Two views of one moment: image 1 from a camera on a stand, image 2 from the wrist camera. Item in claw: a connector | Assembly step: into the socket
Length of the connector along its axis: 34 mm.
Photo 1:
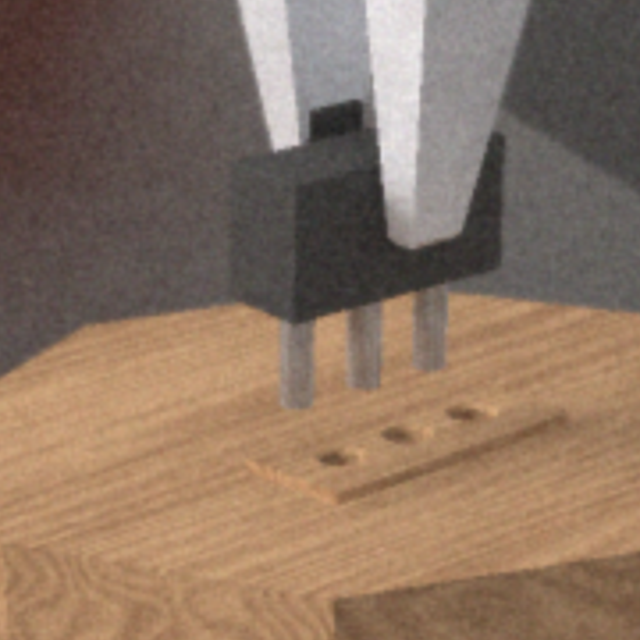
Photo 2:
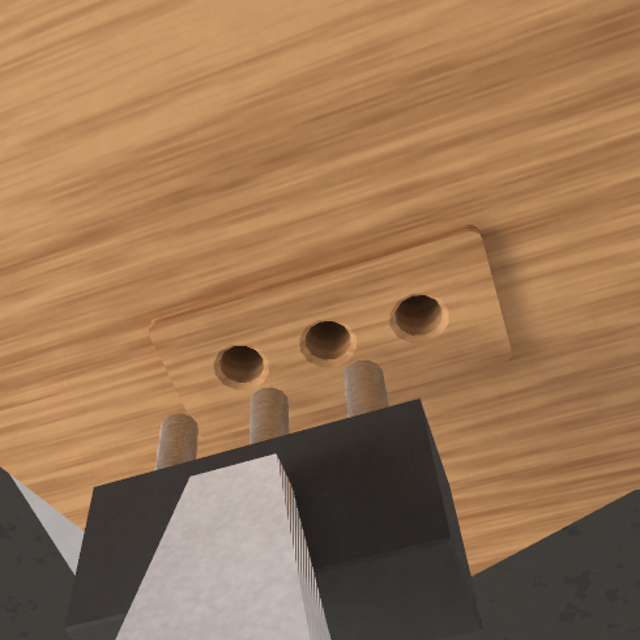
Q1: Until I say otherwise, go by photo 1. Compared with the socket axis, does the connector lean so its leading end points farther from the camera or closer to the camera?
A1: Farther
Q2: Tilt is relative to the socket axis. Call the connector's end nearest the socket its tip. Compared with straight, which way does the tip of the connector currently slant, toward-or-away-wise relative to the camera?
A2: Away from the camera
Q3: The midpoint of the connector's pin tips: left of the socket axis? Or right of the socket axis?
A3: Left
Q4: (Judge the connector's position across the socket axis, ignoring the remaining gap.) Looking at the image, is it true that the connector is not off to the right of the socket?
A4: Yes
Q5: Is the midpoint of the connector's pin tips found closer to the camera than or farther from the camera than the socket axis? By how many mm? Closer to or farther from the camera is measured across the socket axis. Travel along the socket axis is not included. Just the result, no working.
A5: Closer, 5 mm
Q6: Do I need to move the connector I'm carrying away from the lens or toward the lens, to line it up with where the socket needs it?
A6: I need to move it away from the lens.
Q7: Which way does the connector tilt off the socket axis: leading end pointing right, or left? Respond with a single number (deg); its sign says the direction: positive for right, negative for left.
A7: -4
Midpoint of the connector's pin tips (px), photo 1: [363, 383]
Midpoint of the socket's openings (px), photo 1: [407, 433]
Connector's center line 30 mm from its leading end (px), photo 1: [368, 174]
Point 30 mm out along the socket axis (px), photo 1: [397, 226]
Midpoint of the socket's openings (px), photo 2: [327, 343]
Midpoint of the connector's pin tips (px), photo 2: [269, 402]
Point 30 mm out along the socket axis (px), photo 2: [330, 499]
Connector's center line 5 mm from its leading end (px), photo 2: [269, 428]
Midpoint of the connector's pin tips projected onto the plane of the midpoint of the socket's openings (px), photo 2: [272, 360]
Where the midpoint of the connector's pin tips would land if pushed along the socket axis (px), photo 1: [366, 448]
